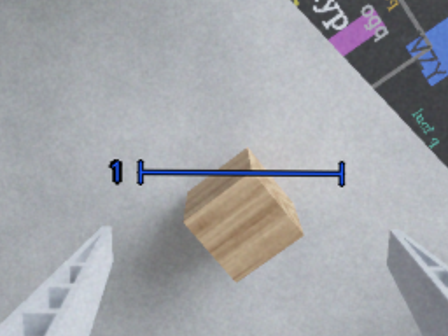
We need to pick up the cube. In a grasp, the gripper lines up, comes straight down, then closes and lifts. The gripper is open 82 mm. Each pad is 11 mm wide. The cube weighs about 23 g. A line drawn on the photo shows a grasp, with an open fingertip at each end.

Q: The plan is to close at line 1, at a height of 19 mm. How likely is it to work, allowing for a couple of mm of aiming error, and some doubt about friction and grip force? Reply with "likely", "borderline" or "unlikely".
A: unlikely
